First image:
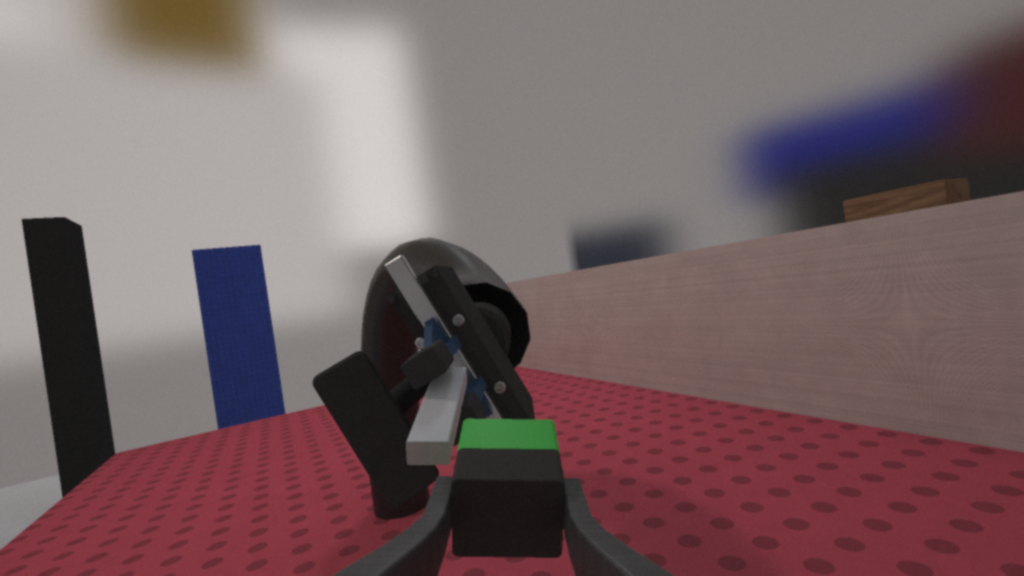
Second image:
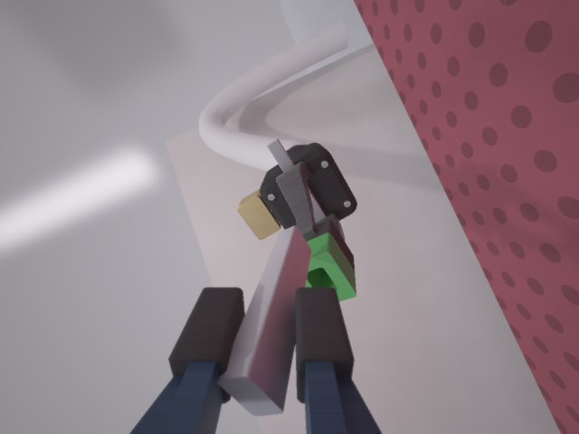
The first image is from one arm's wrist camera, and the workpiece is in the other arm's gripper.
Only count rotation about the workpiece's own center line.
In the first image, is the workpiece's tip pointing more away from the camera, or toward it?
toward
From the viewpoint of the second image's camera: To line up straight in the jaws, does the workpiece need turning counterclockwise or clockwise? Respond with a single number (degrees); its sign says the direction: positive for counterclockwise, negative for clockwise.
-32
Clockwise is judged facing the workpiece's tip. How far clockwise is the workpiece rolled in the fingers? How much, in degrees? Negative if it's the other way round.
+32
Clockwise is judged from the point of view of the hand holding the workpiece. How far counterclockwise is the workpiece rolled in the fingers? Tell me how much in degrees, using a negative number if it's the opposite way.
+32
